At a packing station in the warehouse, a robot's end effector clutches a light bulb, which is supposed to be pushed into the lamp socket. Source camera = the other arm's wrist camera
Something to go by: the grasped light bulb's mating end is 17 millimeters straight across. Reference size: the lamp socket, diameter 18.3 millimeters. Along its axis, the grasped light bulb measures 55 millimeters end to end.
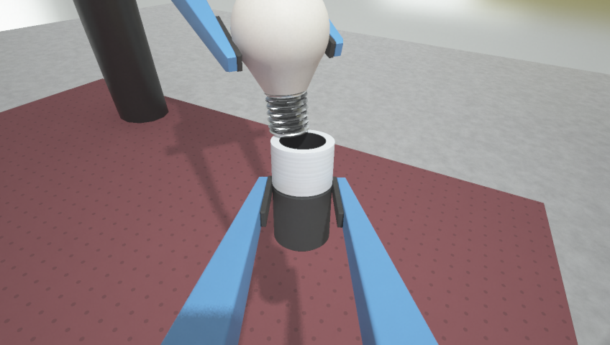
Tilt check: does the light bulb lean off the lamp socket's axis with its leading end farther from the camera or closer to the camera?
farther
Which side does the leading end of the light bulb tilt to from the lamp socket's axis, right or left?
right
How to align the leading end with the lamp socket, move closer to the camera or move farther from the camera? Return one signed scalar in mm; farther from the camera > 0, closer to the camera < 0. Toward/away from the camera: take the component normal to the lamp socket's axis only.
-9
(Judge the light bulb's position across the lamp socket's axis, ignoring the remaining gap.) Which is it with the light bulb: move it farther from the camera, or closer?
Move it closer to the camera, 9 mm.
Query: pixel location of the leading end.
[289, 130]
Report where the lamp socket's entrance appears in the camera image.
[302, 140]
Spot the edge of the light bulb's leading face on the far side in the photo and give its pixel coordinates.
[289, 123]
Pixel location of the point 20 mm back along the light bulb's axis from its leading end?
[285, 81]
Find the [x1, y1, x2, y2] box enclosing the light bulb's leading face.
[270, 123, 307, 137]
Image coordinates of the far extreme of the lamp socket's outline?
[302, 132]
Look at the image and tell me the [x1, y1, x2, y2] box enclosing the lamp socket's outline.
[279, 132, 326, 149]
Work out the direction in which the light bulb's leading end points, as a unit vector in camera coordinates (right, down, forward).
[0.06, 0.87, 0.49]
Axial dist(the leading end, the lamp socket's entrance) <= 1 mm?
yes
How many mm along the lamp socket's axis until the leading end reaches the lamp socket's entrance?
1 mm
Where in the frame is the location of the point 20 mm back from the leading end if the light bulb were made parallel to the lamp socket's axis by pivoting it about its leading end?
[288, 80]
